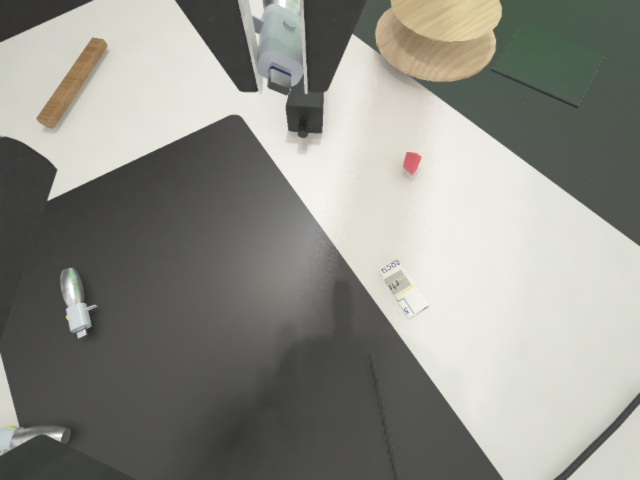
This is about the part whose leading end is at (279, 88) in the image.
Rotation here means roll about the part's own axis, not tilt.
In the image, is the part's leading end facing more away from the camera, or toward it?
Toward
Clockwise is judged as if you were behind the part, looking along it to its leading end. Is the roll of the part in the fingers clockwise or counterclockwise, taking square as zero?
Counterclockwise
